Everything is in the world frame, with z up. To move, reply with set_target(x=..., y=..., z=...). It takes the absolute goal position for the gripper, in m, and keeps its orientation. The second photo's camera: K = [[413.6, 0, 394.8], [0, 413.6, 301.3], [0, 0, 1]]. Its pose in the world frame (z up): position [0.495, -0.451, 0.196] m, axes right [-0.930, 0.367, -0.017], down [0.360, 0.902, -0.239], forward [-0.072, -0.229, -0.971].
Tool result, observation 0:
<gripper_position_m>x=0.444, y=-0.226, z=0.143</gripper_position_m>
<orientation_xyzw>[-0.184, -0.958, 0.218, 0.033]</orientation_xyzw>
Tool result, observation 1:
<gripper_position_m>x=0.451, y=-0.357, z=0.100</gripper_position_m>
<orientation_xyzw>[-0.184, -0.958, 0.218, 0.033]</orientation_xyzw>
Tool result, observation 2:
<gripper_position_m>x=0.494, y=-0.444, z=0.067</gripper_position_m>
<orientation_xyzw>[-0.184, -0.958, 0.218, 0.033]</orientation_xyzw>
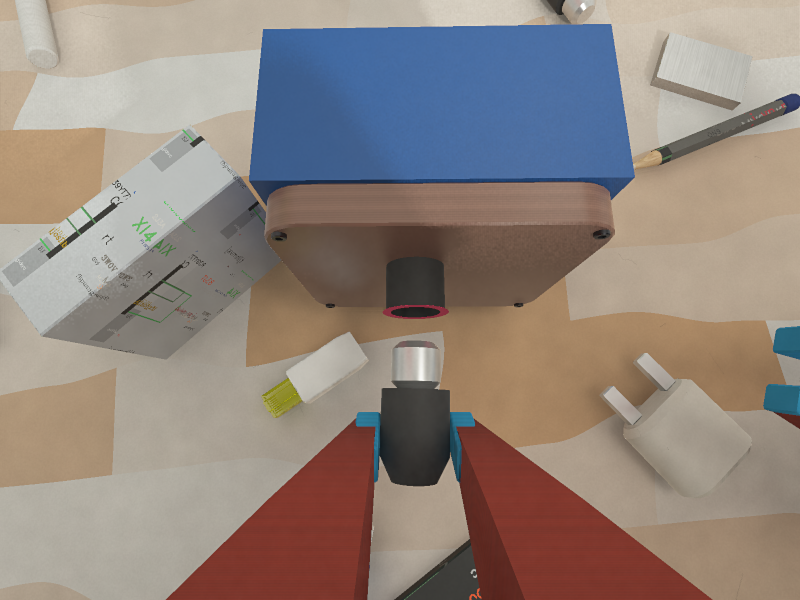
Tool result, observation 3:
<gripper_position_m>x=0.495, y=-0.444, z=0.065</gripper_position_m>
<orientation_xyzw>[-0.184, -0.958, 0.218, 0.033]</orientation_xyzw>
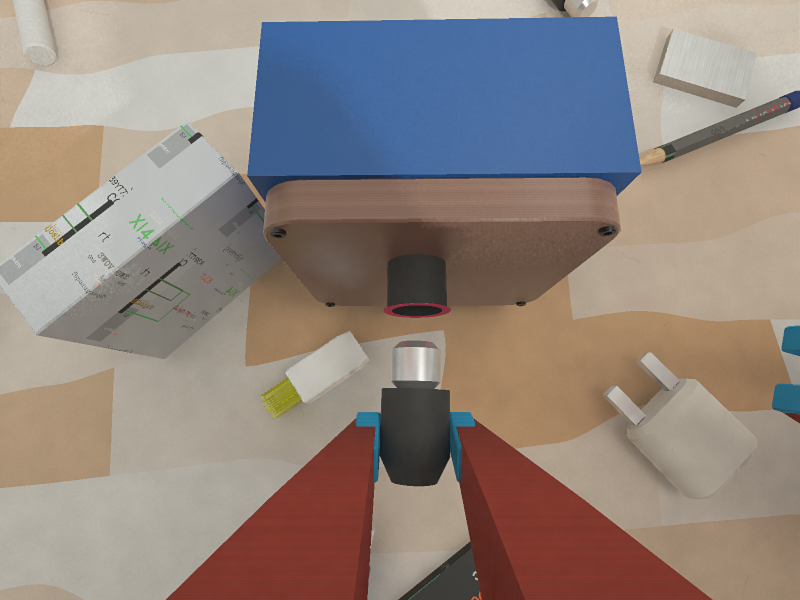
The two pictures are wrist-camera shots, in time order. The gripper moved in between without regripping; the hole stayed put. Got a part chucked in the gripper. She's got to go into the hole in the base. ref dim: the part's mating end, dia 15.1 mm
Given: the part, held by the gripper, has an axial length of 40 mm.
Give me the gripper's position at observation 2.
x=0.494, y=-0.444, z=0.067
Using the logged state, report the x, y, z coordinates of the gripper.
x=0.495, y=-0.444, z=0.065
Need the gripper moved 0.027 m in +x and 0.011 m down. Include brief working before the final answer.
Now at x=0.495, y=-0.444, z=0.065
Move by x=0.027, y=0.000, z=-0.011
x: 0.495 + 0.027 = 0.522
y: -0.444 + 0.000 = -0.444
z: 0.065 - 0.011 = 0.054
=> set_target(x=0.522, y=-0.444, z=0.054)
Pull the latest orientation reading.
[-0.184, -0.958, 0.218, 0.033]
